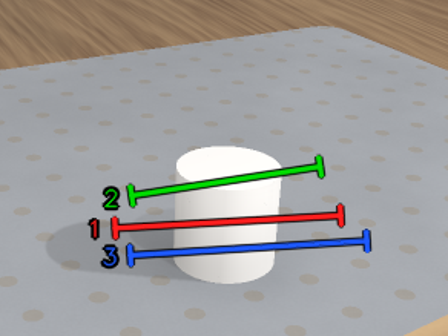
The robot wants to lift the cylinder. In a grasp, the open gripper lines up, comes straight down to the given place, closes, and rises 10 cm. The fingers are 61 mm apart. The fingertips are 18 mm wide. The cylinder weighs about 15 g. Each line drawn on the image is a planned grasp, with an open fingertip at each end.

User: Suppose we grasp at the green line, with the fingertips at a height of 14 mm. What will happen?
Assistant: A finger catches its edge, and pushes it aside.
